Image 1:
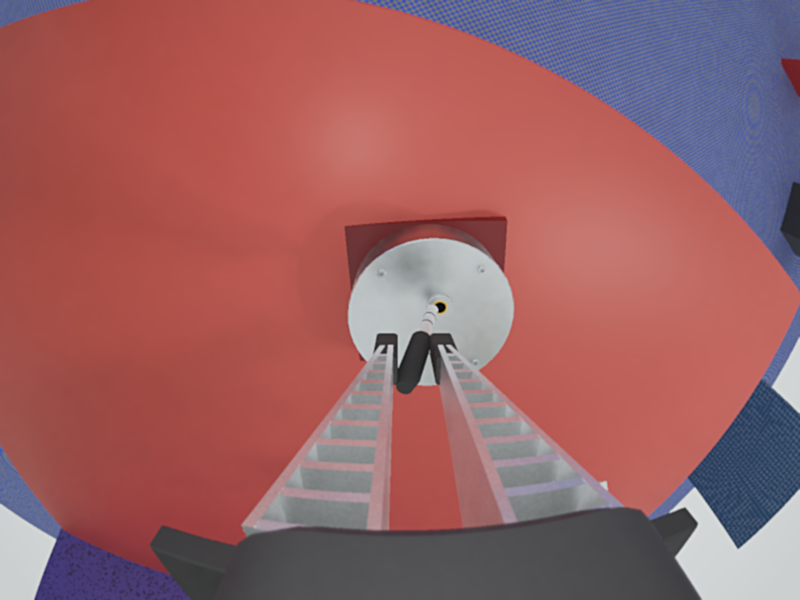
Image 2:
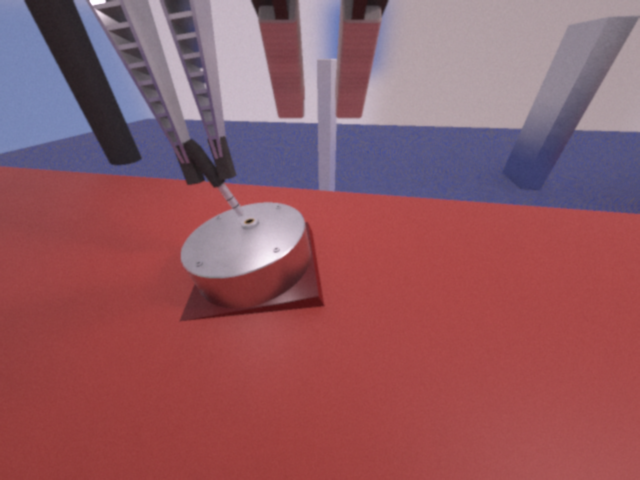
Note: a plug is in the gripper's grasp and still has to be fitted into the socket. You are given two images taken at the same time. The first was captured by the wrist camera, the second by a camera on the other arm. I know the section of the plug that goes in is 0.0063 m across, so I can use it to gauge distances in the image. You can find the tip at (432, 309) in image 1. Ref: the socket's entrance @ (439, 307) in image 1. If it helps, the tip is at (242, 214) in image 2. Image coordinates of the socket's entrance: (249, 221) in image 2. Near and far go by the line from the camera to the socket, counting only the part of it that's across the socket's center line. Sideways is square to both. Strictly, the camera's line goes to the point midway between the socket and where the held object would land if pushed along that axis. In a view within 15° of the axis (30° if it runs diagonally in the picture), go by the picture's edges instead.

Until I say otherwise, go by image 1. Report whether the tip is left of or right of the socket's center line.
Left

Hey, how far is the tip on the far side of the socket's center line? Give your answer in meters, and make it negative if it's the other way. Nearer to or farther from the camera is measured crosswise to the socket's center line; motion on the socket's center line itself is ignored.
-0.003

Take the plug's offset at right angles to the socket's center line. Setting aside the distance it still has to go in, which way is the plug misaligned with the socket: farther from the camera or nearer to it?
Nearer

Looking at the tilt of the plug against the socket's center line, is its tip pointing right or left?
Right

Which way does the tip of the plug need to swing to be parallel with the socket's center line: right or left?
Left
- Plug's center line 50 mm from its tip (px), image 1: (412, 366)
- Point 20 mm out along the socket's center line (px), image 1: (443, 326)
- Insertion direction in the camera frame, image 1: [0.00, -0.45, 0.89]
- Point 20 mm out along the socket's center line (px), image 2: (241, 200)
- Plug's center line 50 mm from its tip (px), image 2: (201, 159)
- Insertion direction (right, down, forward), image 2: [0.13, 0.79, 0.60]
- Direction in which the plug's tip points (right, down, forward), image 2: [0.37, 0.71, 0.60]
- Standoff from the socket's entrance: 0.006 m
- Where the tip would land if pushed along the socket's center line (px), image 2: (244, 220)
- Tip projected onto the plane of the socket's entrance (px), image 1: (431, 303)
